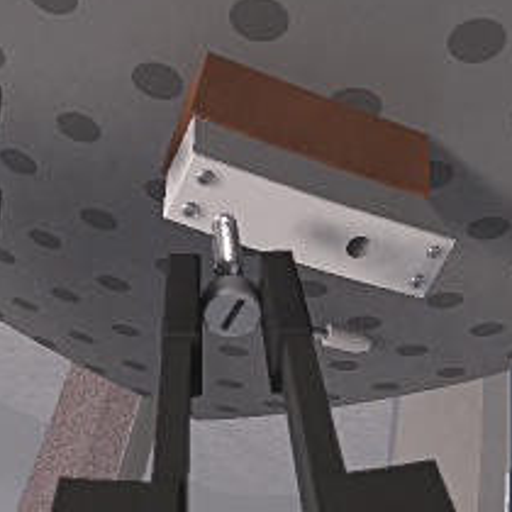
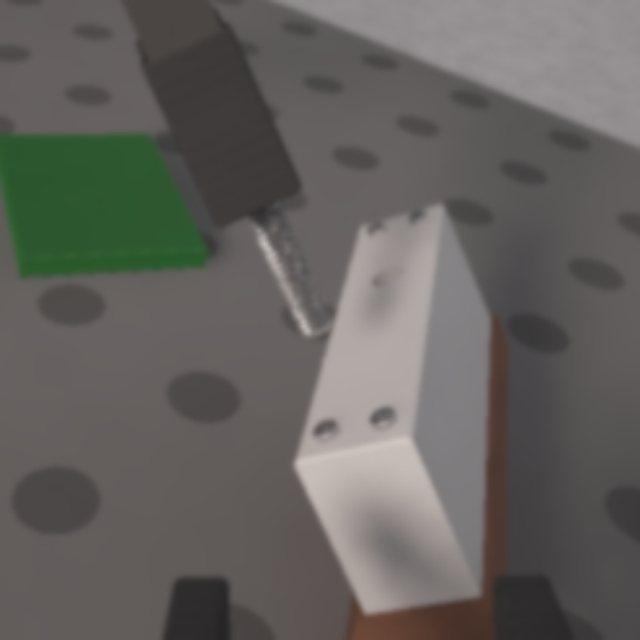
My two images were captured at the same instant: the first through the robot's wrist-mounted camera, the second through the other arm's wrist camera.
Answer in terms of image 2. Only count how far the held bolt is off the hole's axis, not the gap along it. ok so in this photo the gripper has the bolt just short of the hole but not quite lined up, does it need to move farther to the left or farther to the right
farther to the right
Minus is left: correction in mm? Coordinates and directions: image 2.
15.6 mm
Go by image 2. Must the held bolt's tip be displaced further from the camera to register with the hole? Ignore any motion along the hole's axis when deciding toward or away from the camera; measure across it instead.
yes
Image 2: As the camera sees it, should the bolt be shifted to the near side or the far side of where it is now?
the far side
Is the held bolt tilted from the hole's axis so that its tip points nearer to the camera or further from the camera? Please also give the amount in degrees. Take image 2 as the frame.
0°
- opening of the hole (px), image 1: (358, 247)
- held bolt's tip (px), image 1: (225, 223)
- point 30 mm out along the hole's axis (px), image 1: (386, 306)
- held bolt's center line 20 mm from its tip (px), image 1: (228, 266)
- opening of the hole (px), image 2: (387, 276)
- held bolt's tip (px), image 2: (317, 327)
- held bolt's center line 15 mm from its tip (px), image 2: (281, 250)
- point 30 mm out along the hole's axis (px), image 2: (332, 149)
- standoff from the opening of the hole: 15.7 mm
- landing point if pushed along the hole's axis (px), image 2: (352, 405)
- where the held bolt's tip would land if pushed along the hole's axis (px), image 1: (222, 196)
